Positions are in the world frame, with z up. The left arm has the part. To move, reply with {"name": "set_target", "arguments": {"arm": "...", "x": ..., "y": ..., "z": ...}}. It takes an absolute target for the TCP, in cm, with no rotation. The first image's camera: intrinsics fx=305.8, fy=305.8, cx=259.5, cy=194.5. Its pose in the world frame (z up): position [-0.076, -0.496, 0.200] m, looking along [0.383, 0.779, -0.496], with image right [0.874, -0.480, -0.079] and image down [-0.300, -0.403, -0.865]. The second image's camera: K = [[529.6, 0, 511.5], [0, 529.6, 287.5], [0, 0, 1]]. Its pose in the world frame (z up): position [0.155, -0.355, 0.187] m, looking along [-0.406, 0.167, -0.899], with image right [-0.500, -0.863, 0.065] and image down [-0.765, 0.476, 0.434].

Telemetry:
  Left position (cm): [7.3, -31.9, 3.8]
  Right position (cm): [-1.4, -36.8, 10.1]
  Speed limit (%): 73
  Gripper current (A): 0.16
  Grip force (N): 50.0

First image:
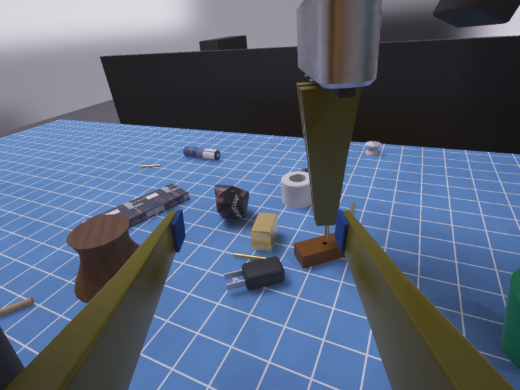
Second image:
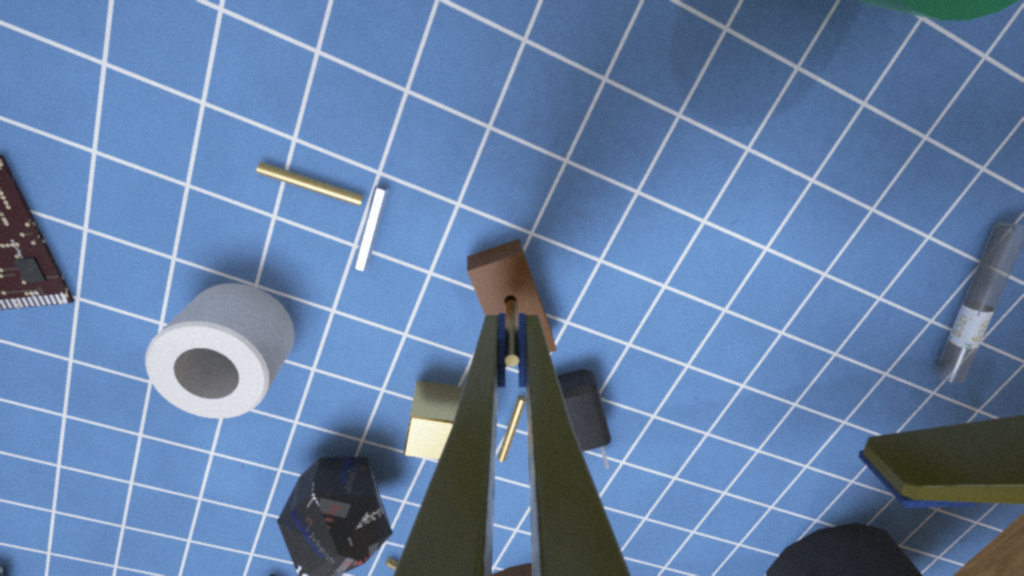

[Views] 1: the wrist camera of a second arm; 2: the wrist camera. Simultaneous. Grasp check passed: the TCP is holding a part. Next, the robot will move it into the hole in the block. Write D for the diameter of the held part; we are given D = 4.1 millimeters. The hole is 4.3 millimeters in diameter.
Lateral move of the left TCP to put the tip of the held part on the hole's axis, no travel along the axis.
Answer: {"name": "set_target", "arguments": {"arm": "left", "x": 7.1, "y": -31.8, "z": 3.8}}
